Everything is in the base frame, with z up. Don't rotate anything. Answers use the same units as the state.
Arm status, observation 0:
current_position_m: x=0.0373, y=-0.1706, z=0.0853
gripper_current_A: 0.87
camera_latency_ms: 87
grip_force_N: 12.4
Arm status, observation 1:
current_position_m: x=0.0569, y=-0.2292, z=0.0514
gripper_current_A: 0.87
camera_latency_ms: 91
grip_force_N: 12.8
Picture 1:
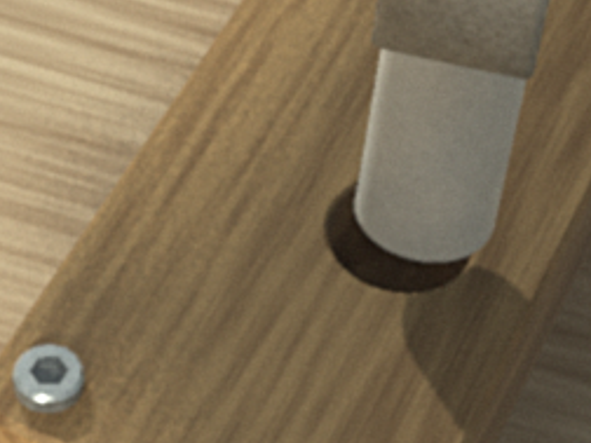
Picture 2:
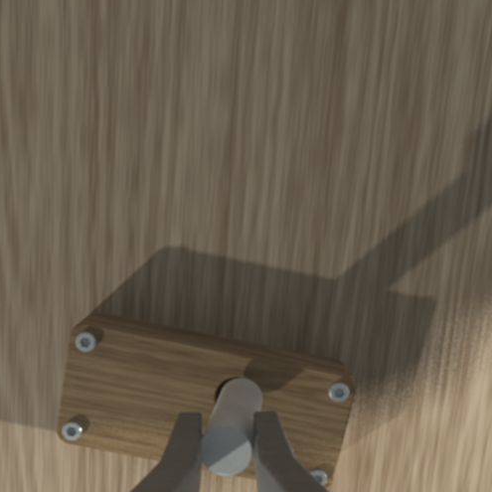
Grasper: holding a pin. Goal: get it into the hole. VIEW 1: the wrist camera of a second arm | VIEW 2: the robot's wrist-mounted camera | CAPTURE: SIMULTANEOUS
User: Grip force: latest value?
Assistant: 12.8 N

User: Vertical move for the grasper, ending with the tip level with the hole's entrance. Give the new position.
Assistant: x=0.0569, y=-0.2292, z=0.0462

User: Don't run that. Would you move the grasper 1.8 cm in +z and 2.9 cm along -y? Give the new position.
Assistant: x=0.0569, y=-0.2582, z=0.0694

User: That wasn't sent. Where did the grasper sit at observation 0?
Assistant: x=0.0373, y=-0.1706, z=0.0853
